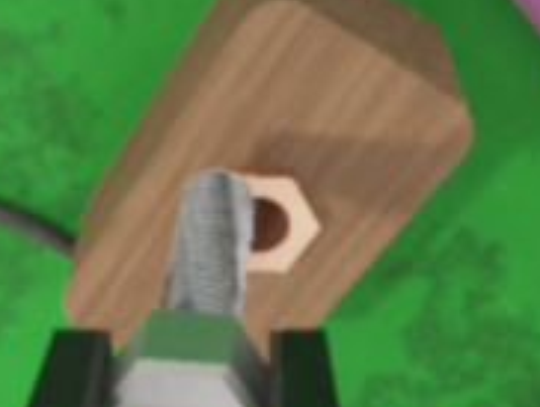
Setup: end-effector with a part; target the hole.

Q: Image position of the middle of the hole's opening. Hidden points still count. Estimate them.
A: (256, 225)
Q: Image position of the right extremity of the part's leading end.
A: (253, 200)
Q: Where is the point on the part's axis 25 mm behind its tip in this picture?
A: (204, 286)
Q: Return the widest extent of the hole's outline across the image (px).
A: 69
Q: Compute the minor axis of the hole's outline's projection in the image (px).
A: 58
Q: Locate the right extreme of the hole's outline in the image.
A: (291, 226)
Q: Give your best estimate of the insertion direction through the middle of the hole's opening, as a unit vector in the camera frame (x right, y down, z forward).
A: [0.02, -0.60, 0.80]
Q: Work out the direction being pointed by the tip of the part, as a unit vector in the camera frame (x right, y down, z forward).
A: [0.06, -0.60, 0.80]
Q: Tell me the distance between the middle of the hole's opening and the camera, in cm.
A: 18.9 cm
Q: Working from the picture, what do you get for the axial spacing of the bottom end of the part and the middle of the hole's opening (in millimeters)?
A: 10.6
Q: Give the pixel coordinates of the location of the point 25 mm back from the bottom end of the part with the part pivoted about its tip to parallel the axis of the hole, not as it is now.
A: (212, 286)
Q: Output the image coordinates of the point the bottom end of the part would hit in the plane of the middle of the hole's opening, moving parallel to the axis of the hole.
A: (220, 167)
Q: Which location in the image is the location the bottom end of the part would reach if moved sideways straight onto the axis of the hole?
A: (256, 258)
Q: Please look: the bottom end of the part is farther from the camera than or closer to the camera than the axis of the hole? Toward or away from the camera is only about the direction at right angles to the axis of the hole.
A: Closer
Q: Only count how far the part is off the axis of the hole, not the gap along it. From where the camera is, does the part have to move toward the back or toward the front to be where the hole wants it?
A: back
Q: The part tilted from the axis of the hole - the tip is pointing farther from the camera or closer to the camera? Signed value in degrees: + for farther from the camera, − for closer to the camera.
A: 0
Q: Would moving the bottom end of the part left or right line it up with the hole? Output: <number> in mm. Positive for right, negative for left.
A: +6.8
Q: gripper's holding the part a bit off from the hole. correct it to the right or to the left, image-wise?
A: to the right
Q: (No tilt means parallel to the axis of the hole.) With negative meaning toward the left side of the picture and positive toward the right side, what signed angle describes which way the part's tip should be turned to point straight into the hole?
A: -3°
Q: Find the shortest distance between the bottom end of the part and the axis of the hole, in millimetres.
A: 13.5
